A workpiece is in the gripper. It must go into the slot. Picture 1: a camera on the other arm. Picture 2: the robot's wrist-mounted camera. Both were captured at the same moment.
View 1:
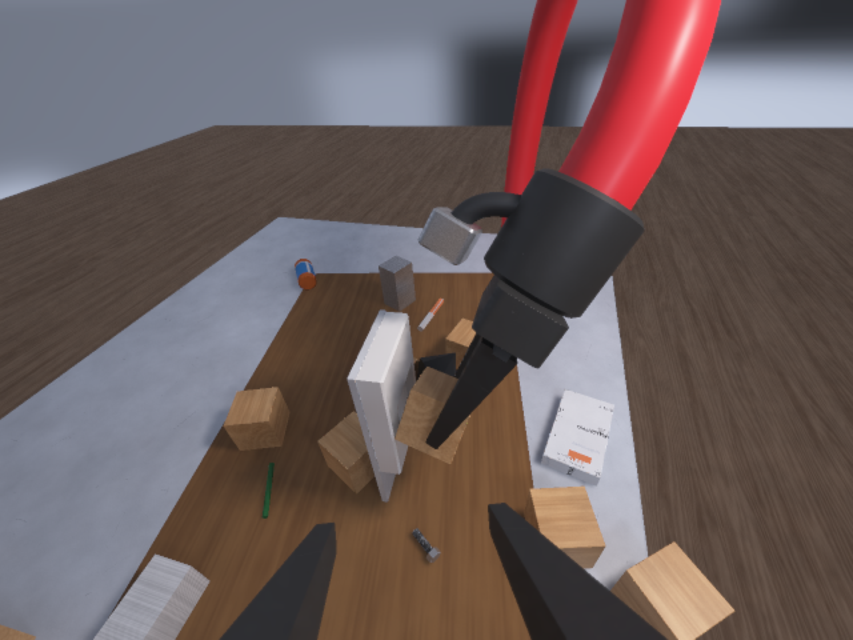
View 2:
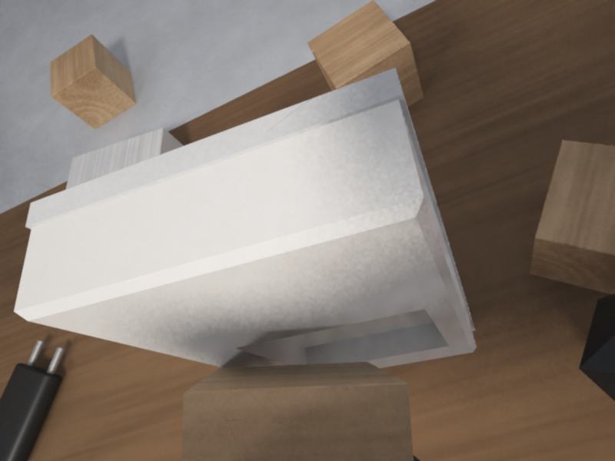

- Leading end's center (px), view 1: [411, 401]
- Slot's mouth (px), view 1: [407, 402]
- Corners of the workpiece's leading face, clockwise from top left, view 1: [427, 366], [411, 410], [394, 439], [410, 389]
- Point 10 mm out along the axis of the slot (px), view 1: [420, 403]
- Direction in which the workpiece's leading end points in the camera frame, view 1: [-0.92, -0.36, 0.16]
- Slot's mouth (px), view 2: [353, 346]
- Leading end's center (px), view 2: [295, 373]
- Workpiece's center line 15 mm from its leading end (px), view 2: [297, 445]
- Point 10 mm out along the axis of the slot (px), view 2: [359, 388]
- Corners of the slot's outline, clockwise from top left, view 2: [235, 348], [425, 309], [449, 346], [307, 371]
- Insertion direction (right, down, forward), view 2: [-0.10, -0.88, 0.46]
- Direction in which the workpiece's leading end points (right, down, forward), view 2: [-0.03, -0.98, 0.20]
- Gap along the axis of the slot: 6.7 mm
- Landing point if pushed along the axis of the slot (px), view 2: [292, 343]
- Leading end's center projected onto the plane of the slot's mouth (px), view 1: [402, 399]
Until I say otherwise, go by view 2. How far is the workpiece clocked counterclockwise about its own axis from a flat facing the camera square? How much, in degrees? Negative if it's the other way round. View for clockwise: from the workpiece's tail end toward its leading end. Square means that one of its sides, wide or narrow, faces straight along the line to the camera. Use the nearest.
-1
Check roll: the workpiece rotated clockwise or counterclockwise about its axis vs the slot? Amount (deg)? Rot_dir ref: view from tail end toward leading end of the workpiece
Clockwise, 24°
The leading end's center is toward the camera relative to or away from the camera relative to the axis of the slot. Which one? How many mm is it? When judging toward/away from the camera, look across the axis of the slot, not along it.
Toward, 11.0 mm
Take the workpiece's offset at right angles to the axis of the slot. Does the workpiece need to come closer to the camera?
No.
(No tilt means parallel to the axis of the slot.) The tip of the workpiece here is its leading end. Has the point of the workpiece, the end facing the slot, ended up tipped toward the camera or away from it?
Toward the camera
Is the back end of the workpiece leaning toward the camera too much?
No
